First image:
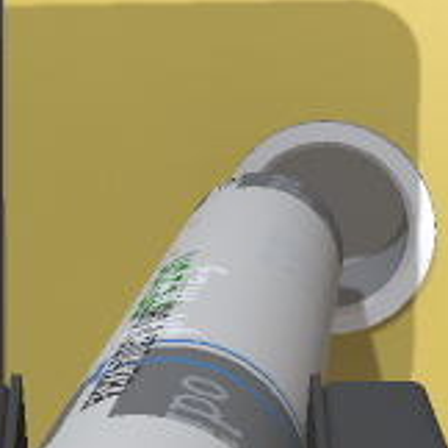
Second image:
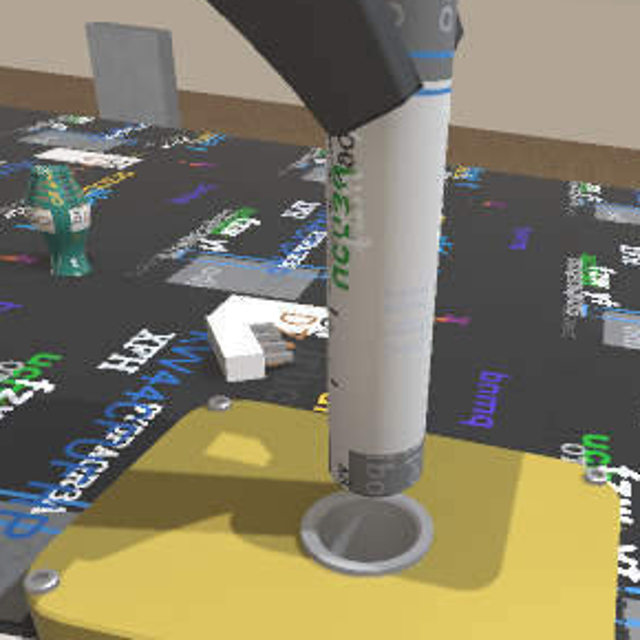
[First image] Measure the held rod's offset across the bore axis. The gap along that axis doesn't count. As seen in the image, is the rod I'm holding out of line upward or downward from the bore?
downward

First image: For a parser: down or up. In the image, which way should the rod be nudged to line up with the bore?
up

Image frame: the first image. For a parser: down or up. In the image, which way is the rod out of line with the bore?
down

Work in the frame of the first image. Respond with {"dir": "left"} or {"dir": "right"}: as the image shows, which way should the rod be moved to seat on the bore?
{"dir": "right"}

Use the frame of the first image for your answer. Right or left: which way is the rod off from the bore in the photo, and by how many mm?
Left, 5.9 mm
